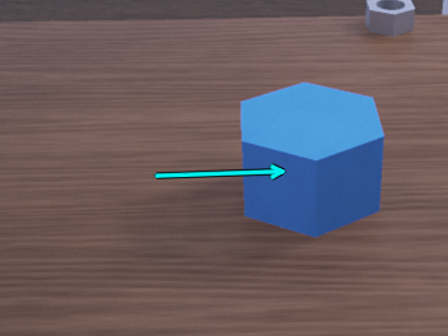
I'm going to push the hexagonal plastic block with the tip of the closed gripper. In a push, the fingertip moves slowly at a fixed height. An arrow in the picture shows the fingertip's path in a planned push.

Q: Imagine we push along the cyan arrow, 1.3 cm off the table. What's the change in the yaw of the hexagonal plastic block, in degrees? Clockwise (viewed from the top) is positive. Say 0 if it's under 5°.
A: 0
